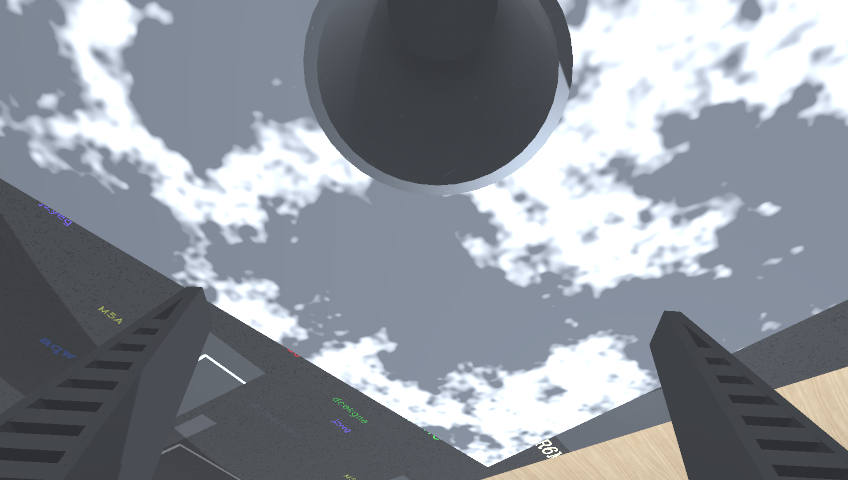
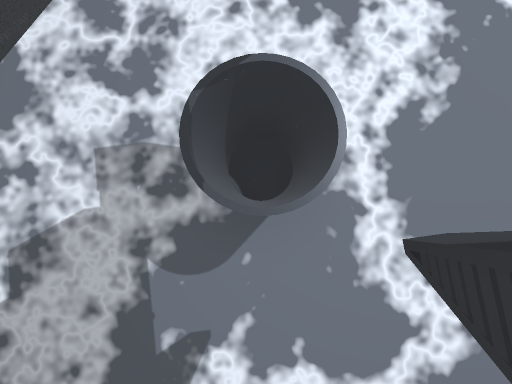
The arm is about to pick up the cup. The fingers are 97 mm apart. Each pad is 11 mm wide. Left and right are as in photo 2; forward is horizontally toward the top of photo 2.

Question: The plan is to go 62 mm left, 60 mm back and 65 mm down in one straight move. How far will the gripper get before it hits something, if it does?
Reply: About 90 mm
